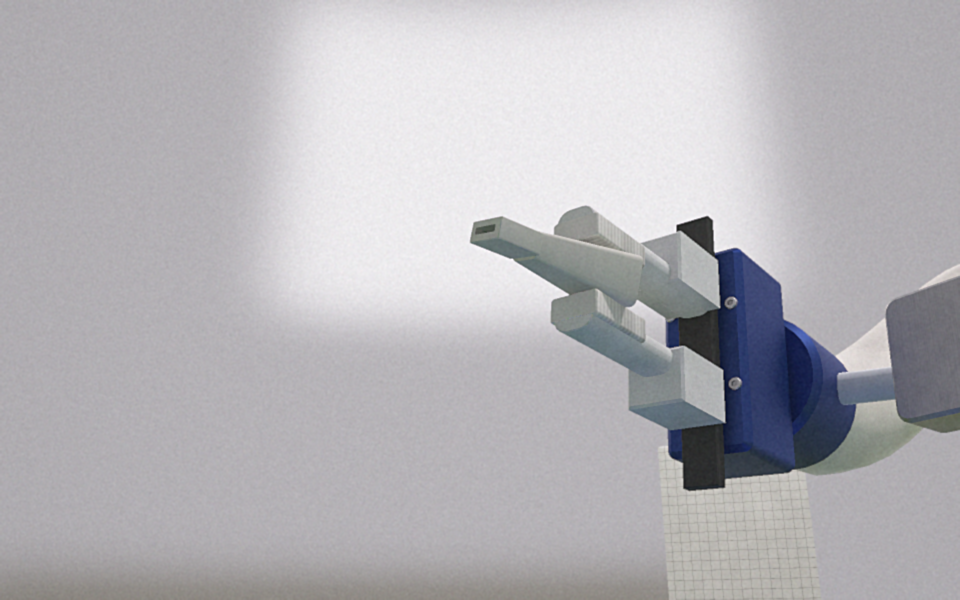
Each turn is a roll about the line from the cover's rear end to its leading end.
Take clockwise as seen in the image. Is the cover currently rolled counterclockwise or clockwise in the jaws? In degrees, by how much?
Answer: Clockwise, 14°
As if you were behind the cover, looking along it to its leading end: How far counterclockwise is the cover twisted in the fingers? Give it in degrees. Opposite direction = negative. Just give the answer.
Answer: 14
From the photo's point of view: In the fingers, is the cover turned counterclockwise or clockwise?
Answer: Clockwise
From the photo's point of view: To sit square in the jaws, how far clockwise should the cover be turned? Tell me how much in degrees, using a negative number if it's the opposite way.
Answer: -14
